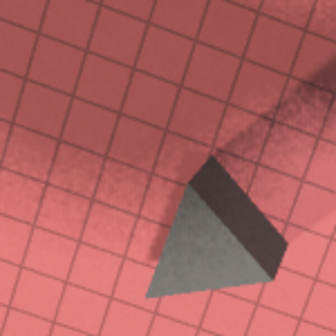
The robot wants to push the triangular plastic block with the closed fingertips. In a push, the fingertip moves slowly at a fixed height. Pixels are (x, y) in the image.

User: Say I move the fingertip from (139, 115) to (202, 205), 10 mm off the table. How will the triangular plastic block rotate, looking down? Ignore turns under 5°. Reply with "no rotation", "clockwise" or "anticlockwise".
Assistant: clockwise
